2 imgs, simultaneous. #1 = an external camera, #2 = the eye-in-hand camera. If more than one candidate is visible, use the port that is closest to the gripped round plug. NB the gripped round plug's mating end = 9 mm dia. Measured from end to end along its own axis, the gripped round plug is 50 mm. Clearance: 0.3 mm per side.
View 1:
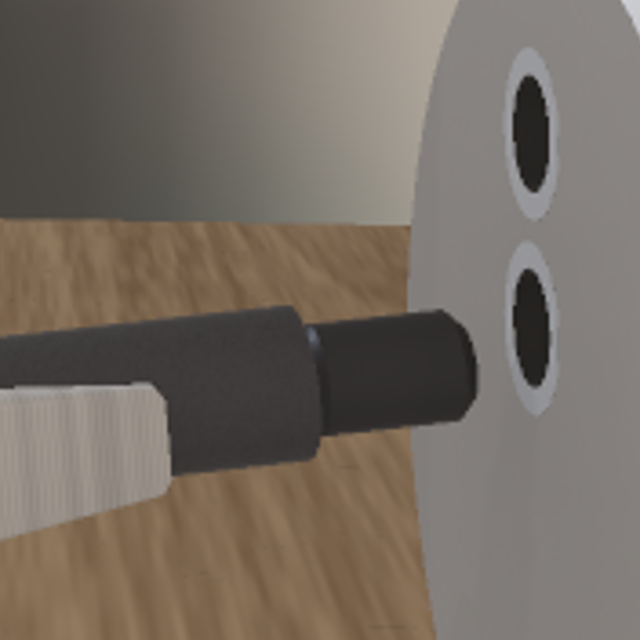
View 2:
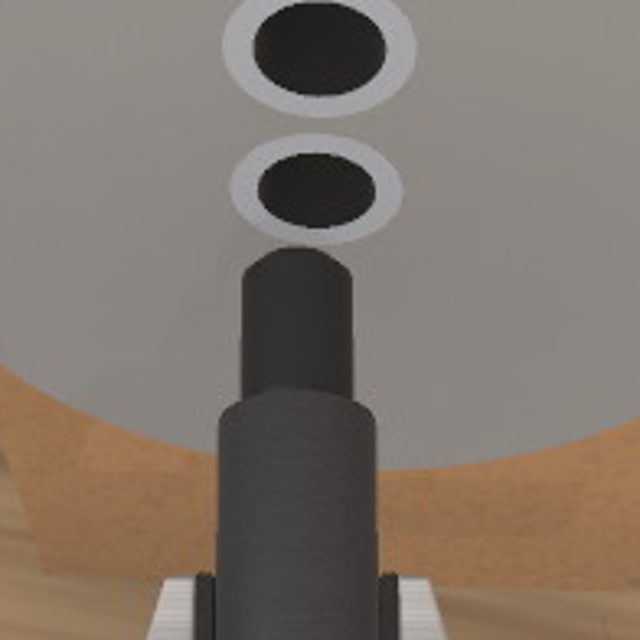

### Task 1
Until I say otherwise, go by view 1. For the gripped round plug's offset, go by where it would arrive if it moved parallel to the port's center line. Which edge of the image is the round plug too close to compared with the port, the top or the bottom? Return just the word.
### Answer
bottom
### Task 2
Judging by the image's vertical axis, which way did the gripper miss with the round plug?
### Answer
Down
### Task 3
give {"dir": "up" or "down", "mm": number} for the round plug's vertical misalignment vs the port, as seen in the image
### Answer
{"dir": "down", "mm": 2.8}
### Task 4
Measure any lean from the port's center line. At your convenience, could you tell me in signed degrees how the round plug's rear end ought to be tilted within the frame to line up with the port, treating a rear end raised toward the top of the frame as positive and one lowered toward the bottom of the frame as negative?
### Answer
+5°
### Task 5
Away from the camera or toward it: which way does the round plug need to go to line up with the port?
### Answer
toward
